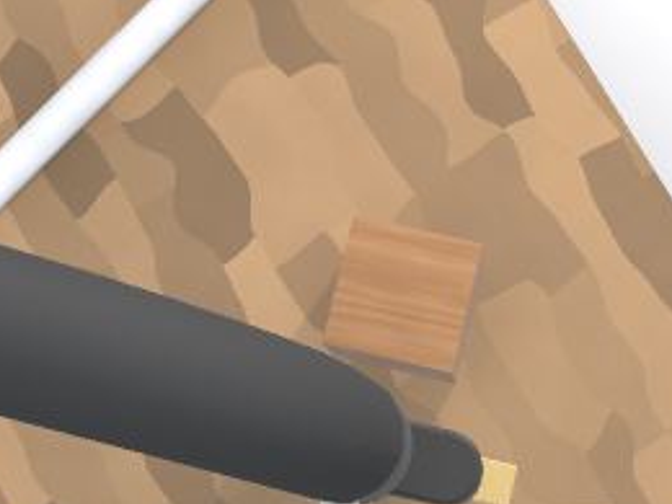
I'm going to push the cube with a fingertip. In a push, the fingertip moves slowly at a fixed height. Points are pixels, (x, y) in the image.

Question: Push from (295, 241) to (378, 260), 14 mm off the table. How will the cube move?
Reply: It slides, and turns clockwise by about 15° (seen from above).
